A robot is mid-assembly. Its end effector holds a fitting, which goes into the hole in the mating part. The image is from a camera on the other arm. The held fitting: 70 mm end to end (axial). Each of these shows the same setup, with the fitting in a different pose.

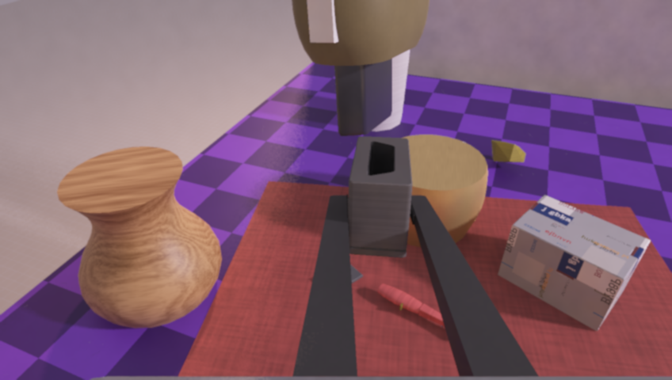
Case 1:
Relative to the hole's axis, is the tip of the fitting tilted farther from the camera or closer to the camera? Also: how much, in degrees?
0.5° closer
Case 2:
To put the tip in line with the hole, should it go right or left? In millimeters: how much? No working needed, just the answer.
5.1 mm right
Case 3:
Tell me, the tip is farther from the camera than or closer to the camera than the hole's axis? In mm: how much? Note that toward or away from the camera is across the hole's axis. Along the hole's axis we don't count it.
3.6 mm closer
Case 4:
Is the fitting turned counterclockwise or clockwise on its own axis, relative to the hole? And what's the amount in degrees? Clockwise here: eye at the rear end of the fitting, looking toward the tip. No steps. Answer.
20.7° clockwise
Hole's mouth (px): (381, 157)
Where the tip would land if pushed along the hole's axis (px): (367, 160)

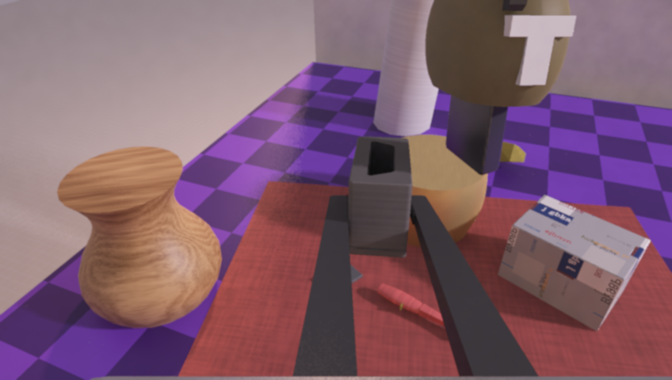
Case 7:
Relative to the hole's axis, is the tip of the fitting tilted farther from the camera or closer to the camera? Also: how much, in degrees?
3.9° closer
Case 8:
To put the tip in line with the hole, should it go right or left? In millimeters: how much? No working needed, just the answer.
31.7 mm left
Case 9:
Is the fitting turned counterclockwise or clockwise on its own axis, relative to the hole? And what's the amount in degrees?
14.7° counterclockwise
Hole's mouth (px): (381, 157)
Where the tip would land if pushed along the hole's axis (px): (471, 162)

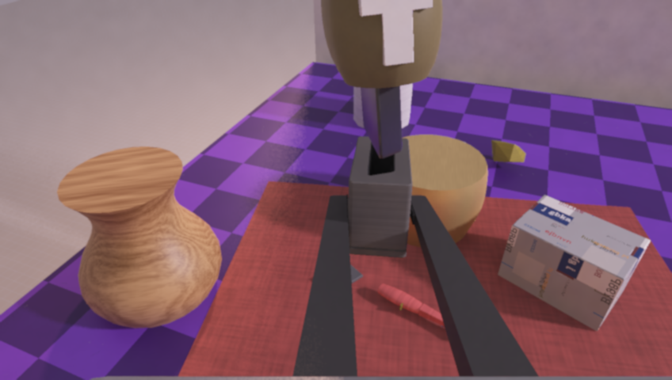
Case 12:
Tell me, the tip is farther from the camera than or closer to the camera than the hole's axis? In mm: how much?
7.5 mm closer
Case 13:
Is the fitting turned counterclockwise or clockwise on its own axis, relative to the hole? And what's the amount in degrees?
12.8° counterclockwise
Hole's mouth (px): (381, 157)
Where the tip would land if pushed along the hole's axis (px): (381, 165)

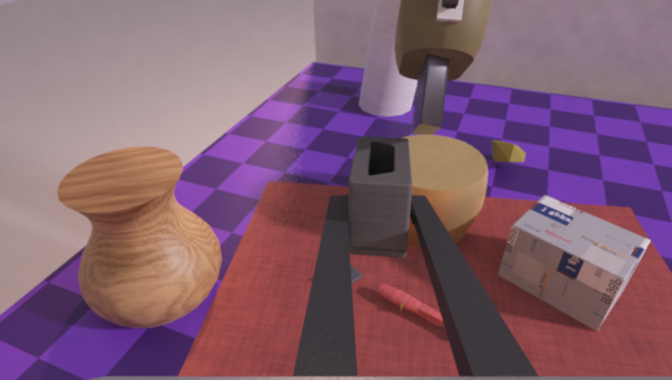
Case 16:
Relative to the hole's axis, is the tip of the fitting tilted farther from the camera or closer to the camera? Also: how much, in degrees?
26.1° closer
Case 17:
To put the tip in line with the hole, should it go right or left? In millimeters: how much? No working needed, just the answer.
15.3 mm left
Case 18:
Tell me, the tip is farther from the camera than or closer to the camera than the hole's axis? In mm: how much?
12.0 mm farther
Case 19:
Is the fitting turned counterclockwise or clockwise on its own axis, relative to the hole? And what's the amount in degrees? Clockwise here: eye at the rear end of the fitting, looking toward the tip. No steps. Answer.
0.8° counterclockwise
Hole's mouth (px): (381, 157)
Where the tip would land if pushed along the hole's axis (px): (424, 148)

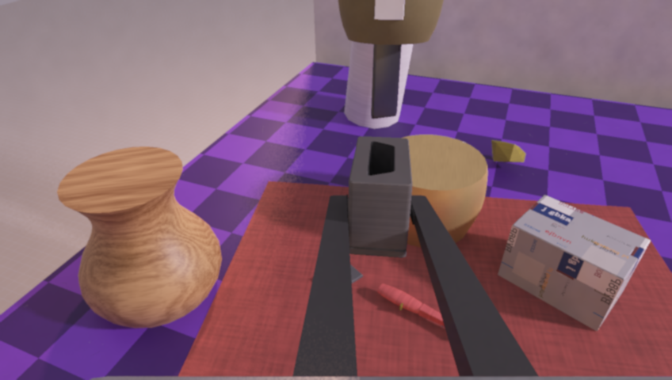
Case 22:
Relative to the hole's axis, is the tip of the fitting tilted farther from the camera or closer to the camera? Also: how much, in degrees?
0.0°
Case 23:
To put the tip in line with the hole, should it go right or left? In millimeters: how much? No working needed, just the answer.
0.0 mm
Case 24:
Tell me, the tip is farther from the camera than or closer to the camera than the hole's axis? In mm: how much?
0.0 mm
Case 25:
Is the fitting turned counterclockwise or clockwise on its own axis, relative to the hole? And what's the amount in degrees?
0.0°
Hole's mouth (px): (381, 157)
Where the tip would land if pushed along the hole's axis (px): (381, 157)
